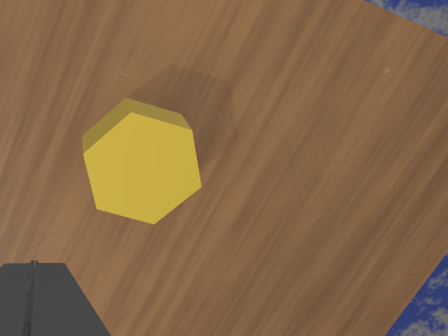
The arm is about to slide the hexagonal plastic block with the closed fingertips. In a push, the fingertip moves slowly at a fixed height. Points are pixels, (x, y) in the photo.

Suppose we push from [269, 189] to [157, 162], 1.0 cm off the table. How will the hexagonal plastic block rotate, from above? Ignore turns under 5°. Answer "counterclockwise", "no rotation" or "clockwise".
no rotation
